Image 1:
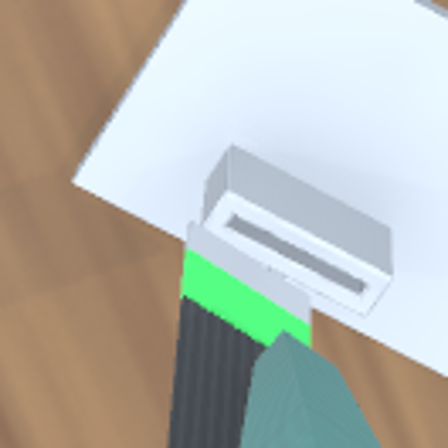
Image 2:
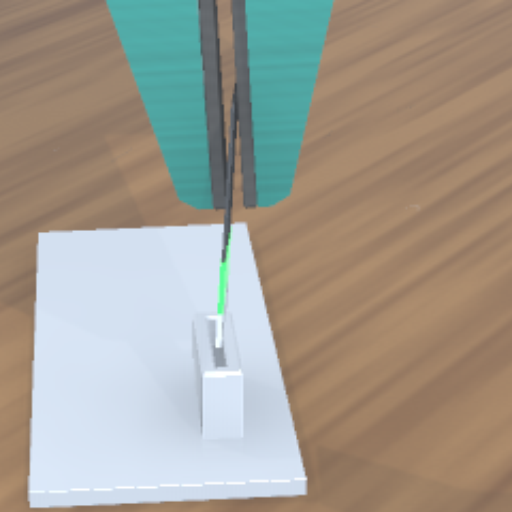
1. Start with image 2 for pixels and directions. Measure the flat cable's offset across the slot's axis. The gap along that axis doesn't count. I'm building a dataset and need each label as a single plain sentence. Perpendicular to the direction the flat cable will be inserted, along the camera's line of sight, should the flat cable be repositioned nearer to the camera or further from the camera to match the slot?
It should be repositioned further from the camera.
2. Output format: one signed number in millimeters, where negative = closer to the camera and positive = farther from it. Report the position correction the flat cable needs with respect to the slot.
4.4
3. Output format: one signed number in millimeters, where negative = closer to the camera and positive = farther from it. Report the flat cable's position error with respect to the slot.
-4.4
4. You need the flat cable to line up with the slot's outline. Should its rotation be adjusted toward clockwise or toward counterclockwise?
It should be adjusted toward counterclockwise.
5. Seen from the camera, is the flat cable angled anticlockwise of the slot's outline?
No
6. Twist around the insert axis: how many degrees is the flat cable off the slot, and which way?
8°, clockwise
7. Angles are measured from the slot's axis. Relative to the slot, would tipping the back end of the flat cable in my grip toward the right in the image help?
No
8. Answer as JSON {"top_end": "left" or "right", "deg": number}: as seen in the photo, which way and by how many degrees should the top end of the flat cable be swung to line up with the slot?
{"top_end": "left", "deg": 4}
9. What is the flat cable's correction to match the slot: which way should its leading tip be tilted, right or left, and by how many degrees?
Right, 4 degrees
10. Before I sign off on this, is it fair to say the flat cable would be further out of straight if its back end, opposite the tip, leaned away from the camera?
Yes
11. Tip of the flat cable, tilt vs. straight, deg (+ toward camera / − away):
3°
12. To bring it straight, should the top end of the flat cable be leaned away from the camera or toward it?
Lean it 3 degrees toward the camera.
